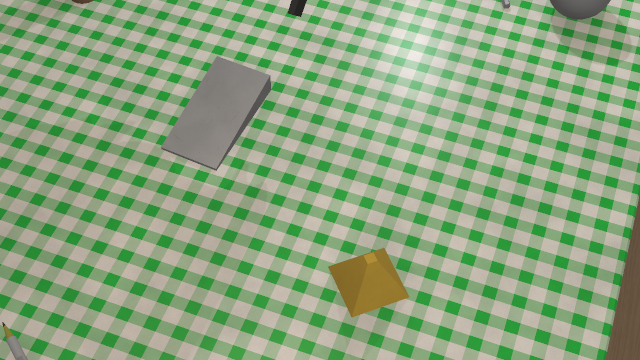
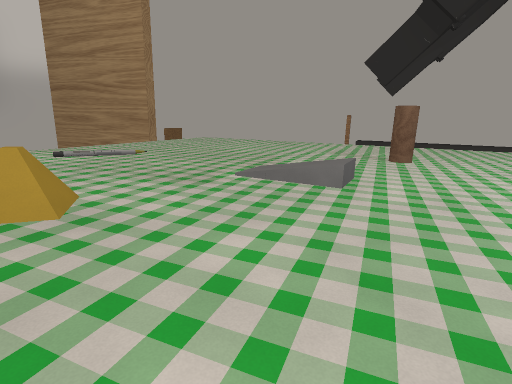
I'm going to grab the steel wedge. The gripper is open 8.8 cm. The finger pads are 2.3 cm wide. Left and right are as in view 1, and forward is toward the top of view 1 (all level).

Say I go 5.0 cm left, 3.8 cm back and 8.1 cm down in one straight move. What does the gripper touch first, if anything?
The steel wedge
